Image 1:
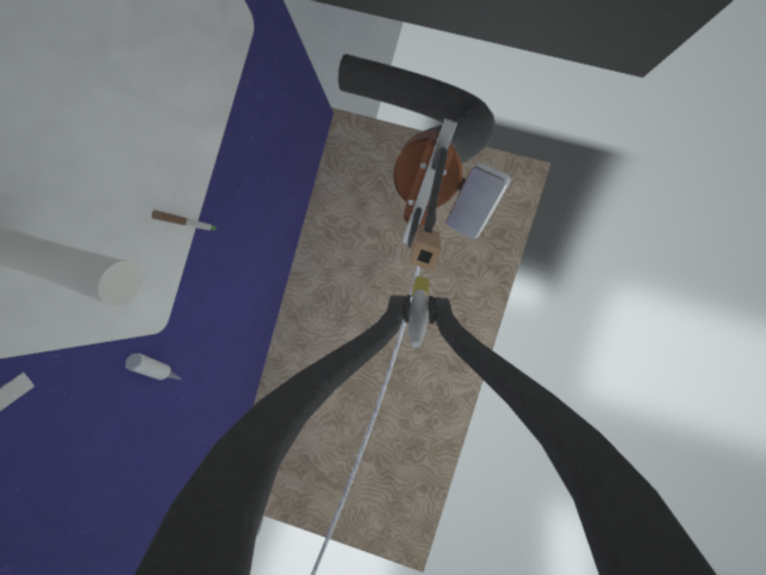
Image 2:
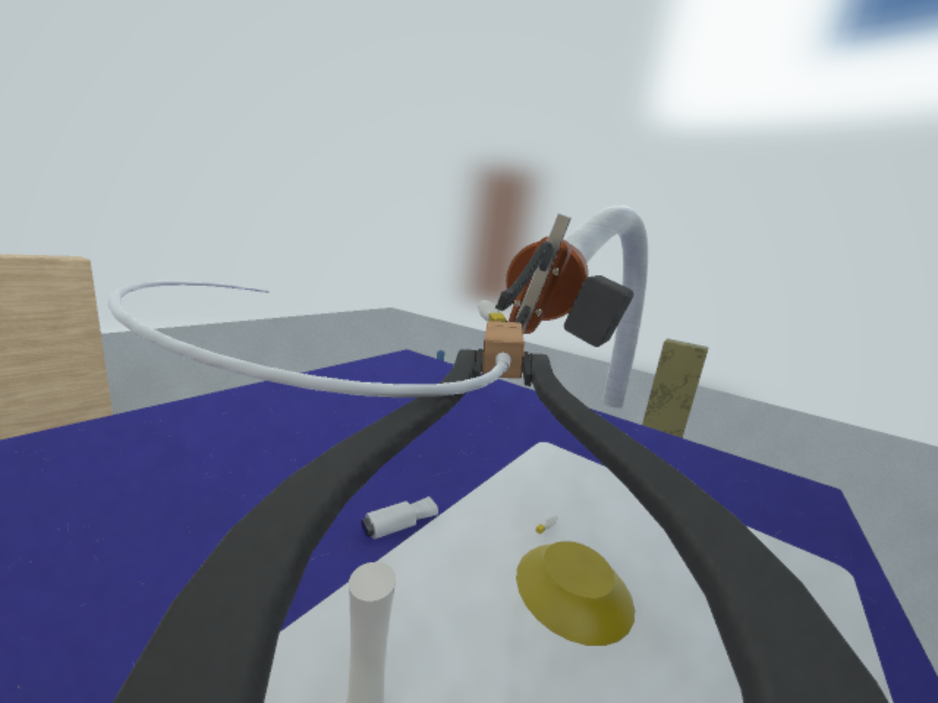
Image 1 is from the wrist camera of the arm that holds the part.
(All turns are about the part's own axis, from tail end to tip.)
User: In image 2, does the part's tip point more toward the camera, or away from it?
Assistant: Toward

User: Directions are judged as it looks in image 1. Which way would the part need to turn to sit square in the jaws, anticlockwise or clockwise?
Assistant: Anticlockwise
